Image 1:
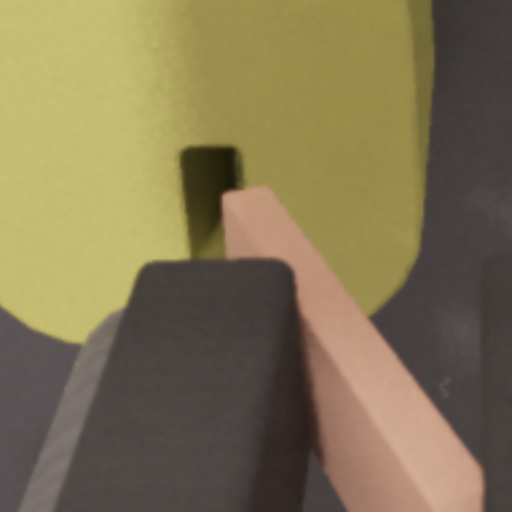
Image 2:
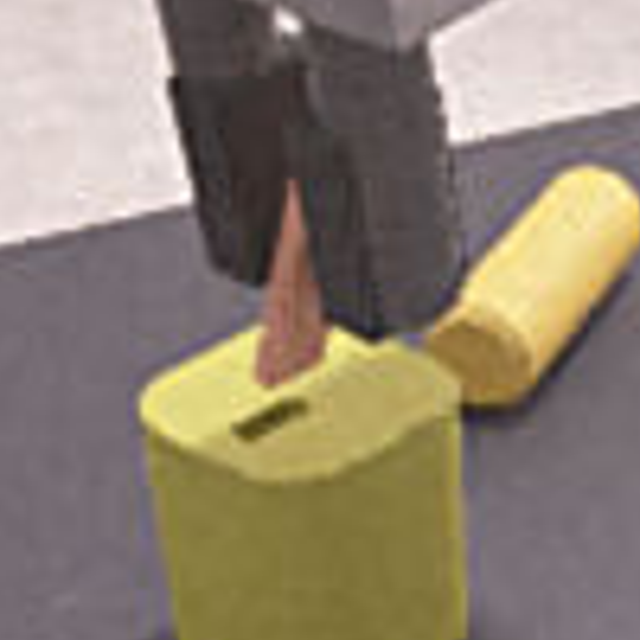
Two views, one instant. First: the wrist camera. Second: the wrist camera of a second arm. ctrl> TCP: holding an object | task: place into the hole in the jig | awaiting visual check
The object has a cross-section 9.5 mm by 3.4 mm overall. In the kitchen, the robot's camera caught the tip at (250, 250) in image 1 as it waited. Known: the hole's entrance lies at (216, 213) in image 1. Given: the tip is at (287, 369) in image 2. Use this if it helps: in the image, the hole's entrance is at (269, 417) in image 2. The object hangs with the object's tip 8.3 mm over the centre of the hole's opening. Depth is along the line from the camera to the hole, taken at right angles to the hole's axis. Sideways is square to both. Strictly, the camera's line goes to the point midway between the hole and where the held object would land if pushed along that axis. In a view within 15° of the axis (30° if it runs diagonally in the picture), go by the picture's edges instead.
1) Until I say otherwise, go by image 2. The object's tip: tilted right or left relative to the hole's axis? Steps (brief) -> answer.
Tip at (287, 369)
10 mm back along its center line: (300, 313)
If it were straight, that would be at (279, 297)
The difference has a component of 18.9 px right
At about 8.24 px/mm, that's 18.9 / 8.24 = 2.3 mm
Its tail end leans asin(2.3 / 10) = 13° that way, so its tip points left
Answer: Left
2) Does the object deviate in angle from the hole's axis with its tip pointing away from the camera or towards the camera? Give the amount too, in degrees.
Away, 19°
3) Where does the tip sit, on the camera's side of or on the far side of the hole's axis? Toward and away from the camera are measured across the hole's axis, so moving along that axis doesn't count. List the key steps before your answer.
Image 2: tip at (287, 369), hole at (269, 417)
Image 1: tip at (250, 250), hole at (216, 213)
Let g be the gap along the axis, d the offset away from image 2's camera, and s the offset to the right in image 2
s ≈ 2.9 mm
In image 2 it looks 5.7 mm out along the axis: 0.86 g + 0.52 d = 5.7
In image 1 it looks 3.2 mm across the axis (right is positive): -0.97 d + 0.24 s = 3.2
Solving: g = 8.2 mm, d = -2.6 mm
Answer: Camera's side
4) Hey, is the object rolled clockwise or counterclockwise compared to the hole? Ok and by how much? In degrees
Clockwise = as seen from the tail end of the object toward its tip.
Clockwise, 1°
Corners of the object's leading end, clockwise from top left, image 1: (221, 193), (269, 185), (277, 305), (231, 314)
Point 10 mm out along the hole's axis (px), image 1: (193, 271)
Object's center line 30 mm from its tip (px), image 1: (394, 467)
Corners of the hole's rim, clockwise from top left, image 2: (226, 428), (288, 394), (313, 406), (250, 441)
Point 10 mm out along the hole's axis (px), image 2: (261, 349)
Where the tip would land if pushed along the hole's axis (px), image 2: (293, 425)
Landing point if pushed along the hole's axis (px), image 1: (265, 203)
